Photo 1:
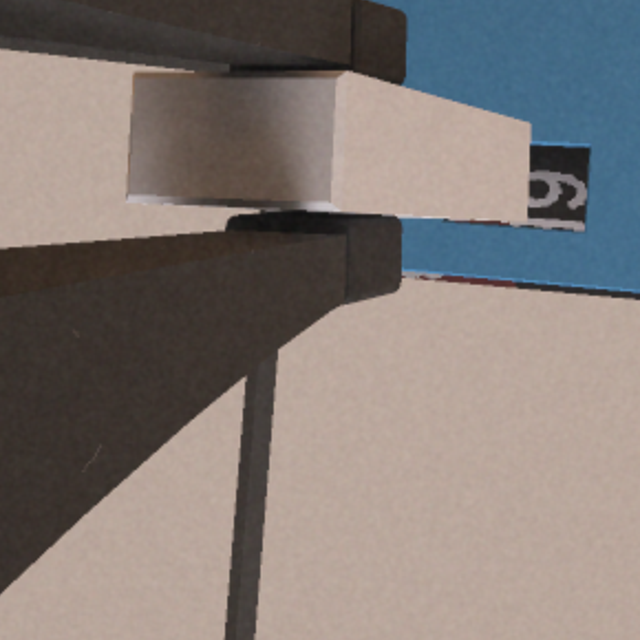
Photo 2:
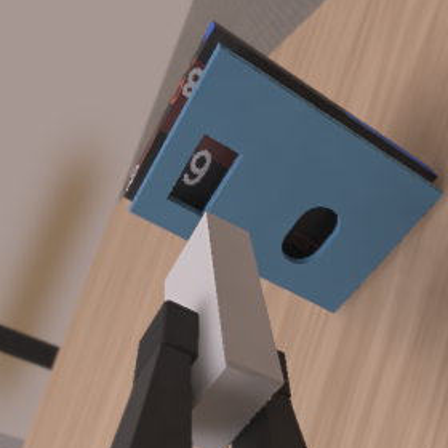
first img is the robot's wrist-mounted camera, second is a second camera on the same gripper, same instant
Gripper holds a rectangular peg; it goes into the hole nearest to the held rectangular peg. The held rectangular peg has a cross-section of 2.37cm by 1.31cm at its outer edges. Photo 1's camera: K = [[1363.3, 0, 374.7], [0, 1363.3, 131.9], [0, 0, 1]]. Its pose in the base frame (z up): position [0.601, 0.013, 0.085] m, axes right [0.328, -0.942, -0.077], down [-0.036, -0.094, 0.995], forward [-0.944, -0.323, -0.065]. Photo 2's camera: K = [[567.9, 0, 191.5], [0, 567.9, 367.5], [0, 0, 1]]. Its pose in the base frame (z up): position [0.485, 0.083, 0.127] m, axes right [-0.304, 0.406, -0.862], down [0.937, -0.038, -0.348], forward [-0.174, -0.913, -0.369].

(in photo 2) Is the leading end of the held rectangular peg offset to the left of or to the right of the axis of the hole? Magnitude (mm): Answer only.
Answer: left, 3 mm

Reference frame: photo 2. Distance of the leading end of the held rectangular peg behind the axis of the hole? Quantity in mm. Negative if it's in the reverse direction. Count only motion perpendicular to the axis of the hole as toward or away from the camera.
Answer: 3

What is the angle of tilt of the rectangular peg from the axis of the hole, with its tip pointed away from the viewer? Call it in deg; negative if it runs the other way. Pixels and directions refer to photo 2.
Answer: 1

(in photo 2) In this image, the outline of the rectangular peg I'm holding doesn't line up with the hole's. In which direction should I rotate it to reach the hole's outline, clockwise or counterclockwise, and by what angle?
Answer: Clockwise, 2°.

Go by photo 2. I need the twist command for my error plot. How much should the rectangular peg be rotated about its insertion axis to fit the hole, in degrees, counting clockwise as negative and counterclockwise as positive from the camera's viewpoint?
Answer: -2°

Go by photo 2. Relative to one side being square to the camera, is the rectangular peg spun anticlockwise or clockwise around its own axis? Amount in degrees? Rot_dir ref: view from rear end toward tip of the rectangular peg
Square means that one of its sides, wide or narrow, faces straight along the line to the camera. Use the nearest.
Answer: clockwise, 35°

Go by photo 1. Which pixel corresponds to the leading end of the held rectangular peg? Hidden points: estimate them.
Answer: [447, 170]

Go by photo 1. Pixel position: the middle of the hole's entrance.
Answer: [514, 183]

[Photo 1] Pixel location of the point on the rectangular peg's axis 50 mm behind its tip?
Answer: [278, 145]

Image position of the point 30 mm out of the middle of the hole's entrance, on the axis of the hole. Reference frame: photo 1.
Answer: [455, 172]

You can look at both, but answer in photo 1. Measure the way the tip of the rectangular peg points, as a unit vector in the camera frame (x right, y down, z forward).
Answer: [0.40, 0.08, 0.92]

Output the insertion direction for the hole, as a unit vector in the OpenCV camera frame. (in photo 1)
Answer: [0.39, 0.09, 0.92]

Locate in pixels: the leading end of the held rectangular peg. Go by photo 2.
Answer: [205, 255]

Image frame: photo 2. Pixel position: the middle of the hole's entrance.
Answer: [203, 177]

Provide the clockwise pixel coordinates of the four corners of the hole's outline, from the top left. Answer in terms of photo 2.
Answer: [205, 134], [242, 155], [202, 217], [167, 198]

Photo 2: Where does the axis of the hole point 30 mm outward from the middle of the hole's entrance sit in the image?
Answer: [210, 221]

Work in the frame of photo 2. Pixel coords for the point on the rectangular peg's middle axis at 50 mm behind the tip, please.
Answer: [218, 378]

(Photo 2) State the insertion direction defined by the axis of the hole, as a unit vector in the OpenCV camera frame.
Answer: [-0.05, -0.67, 0.74]

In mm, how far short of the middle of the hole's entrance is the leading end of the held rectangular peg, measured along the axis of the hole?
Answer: 44 mm

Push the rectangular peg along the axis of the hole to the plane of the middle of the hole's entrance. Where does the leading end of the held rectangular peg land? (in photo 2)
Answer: [197, 186]

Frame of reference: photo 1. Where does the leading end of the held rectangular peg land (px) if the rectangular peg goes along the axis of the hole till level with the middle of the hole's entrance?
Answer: [536, 187]

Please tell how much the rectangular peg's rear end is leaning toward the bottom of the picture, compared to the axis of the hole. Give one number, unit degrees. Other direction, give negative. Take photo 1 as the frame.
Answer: 1
